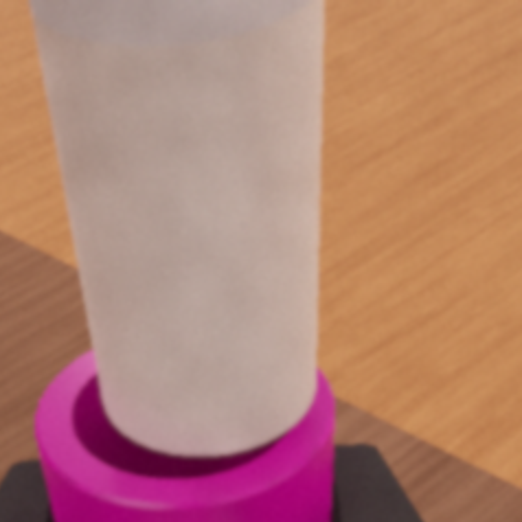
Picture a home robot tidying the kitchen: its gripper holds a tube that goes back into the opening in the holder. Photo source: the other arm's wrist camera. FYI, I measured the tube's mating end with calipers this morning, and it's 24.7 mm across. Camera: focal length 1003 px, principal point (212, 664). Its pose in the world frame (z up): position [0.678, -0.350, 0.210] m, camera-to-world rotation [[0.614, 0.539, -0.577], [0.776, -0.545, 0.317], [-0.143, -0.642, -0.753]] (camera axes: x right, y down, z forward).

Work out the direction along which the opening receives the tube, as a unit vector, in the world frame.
[-0.06, -0.06, -1.00]

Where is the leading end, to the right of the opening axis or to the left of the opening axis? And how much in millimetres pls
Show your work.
Leading end at (209, 391), opening at (183, 405)
Gap along the axis ≈ 1.8 mm
Pushed straight in, it lands at (210, 404)
Its miss has a component of 26.5 px right
Scale that way ≈ 8.49 px/mm
Offset = 26.5 / 8.49 = 3.1 mm
So: right, 3.1 mm

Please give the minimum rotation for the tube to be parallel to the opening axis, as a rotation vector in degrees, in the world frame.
[-2, -2, 0]

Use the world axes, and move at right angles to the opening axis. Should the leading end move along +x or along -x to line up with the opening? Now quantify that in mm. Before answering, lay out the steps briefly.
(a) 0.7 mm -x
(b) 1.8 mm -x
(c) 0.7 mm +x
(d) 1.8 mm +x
Move right ≈ -3.1 mm, along [0.57, 0.82, -0.09]
Move to the far side ≈ 0.1 mm, along [-0.82, 0.57, 0.02]
x: -3.1 × 0.57 + 0.1 × -0.82 = -1.8 mm
So: b

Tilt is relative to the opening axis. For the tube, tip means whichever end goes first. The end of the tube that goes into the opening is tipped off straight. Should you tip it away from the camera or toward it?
toward

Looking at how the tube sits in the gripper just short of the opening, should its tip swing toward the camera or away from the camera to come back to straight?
Its tip should swing 2° toward the camera.
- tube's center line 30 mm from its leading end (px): (187, 125)
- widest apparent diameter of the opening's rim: 226 px
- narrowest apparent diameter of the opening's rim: 136 px
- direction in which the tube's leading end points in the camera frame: [0.06, 0.60, 0.79]
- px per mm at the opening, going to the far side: 5.1
